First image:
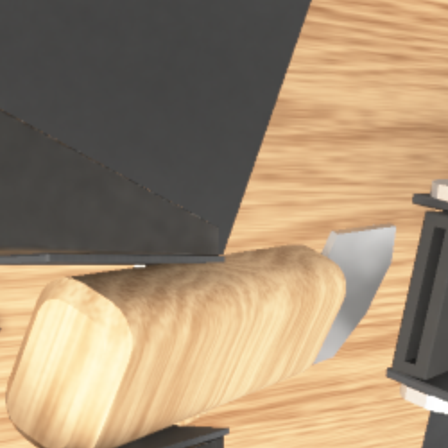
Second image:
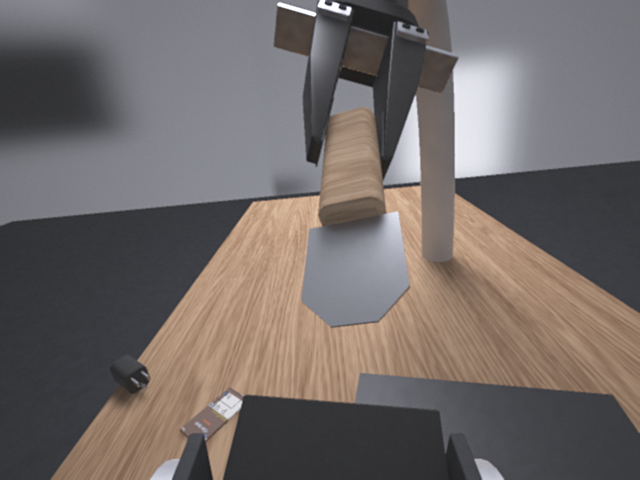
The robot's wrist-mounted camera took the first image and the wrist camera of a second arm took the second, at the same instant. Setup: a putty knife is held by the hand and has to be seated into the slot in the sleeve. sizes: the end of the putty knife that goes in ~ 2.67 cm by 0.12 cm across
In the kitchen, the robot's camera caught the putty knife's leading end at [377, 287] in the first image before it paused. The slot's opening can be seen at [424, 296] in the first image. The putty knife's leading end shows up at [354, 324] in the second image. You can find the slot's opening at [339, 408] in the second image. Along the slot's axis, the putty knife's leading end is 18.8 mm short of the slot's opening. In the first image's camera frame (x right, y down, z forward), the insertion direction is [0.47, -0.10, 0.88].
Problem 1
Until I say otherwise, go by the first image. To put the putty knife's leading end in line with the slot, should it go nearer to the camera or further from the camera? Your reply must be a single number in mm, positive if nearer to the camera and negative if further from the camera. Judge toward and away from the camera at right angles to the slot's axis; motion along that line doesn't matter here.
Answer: 2.4
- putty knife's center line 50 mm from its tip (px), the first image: [249, 322]
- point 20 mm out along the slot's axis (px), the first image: [390, 303]
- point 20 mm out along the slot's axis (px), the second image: [345, 310]
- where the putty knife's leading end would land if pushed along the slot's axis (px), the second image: [351, 415]

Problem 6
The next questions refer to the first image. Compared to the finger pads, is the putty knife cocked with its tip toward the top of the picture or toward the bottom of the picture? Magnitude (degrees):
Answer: up, 4.6 degrees
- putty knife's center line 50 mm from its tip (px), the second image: [352, 187]
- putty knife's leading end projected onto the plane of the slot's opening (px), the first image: [410, 282]

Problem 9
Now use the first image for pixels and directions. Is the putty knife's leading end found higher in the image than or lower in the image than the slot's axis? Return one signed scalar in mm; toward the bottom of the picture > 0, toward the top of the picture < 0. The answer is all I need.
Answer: -3.3

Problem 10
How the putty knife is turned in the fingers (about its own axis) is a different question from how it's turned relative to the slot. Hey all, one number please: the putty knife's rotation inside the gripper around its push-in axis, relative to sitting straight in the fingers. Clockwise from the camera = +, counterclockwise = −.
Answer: 29.8°

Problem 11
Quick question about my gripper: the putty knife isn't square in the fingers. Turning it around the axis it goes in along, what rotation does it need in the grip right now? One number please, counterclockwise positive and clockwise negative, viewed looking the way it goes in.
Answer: 29.8°

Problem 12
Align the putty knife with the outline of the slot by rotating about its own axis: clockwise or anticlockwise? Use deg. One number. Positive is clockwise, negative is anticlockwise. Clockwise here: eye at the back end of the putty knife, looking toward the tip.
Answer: -15.2

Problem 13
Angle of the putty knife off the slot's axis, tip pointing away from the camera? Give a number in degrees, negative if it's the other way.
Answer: -0.9
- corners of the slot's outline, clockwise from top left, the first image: [434, 226], [446, 229], [415, 364], [404, 361]

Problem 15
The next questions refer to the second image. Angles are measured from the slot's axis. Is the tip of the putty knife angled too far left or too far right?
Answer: Too far right

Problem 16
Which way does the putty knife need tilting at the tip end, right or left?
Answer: Left
